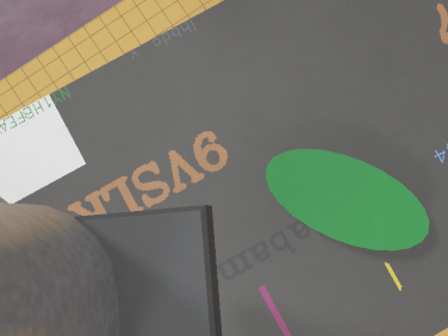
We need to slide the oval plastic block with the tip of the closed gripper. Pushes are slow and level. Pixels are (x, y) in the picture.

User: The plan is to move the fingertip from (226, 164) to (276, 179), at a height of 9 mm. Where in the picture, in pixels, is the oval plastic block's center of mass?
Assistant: (344, 200)

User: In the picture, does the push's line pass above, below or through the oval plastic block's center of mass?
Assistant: Through it

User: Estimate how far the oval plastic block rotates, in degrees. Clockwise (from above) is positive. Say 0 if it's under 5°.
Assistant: 0
